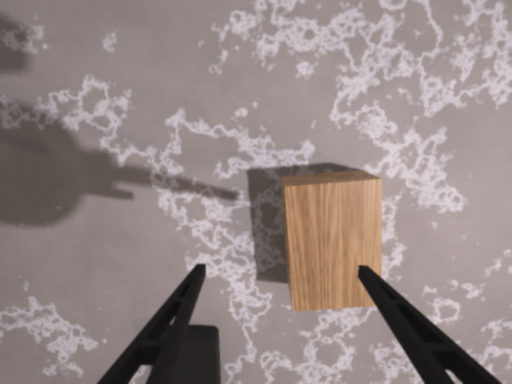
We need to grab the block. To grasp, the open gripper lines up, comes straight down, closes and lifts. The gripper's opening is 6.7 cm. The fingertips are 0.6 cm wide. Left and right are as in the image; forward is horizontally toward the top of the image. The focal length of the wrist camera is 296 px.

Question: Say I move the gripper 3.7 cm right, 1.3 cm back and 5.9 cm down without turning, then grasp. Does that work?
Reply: Yes.

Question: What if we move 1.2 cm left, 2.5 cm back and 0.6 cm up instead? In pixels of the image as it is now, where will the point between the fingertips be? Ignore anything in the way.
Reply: [255, 328]

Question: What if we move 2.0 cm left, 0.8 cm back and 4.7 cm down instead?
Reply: [242, 244]

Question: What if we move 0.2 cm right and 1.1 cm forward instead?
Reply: [286, 246]

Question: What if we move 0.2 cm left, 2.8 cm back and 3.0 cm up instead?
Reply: [281, 379]

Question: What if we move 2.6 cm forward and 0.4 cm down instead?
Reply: [282, 210]

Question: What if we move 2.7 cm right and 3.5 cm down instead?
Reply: [326, 240]

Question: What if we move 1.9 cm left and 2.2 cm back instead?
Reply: [239, 314]

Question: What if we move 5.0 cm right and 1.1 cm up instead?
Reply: [407, 284]
